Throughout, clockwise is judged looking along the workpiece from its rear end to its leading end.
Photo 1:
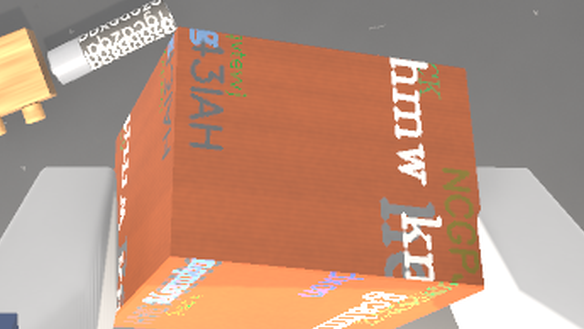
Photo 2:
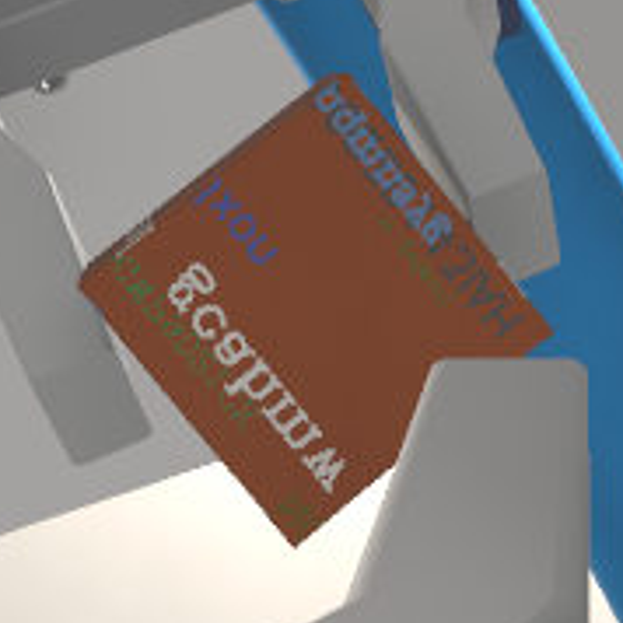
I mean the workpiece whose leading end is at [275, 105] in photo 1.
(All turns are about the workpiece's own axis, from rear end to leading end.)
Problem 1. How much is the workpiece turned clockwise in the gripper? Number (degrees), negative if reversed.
17
